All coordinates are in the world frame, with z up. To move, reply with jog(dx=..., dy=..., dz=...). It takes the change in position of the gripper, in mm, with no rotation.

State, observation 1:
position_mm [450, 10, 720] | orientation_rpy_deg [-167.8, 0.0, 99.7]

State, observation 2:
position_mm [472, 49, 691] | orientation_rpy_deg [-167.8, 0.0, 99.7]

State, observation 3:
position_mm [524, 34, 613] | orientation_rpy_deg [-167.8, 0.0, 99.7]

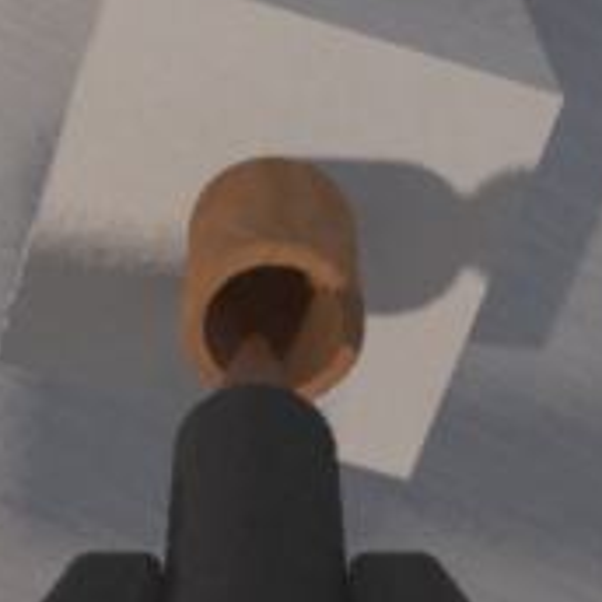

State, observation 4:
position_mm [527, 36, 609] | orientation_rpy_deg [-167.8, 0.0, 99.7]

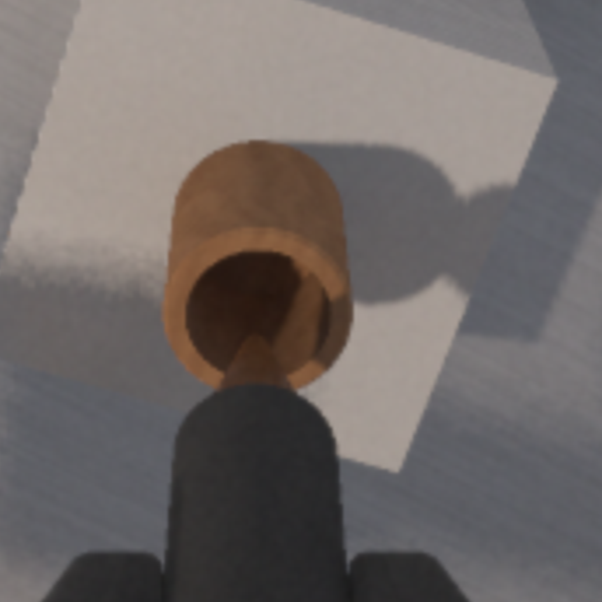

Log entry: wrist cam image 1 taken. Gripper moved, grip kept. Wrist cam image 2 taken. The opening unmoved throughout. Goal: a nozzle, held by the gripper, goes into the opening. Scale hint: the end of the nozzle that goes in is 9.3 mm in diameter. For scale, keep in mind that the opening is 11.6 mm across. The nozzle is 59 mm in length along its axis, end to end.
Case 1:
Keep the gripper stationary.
jog(dx=0, dy=0, dz=0)
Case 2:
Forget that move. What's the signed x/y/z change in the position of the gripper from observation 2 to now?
[55, -13, -82]
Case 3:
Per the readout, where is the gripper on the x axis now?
527
